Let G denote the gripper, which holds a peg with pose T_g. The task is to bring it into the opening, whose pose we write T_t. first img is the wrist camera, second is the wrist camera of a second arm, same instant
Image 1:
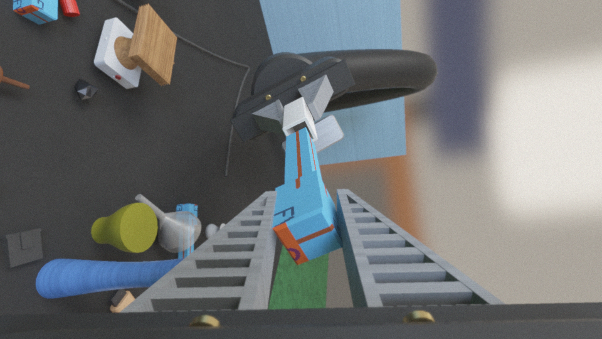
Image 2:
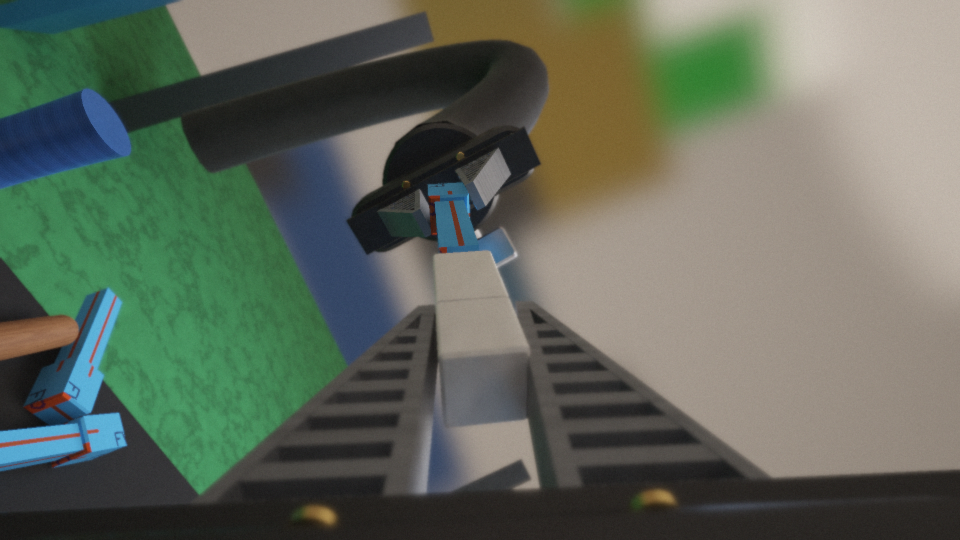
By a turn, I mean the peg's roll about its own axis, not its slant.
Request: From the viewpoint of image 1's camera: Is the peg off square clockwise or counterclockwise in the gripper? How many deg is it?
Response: 24.2° counterclockwise
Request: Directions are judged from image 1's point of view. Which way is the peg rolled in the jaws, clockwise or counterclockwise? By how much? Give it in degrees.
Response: 24.2° counterclockwise
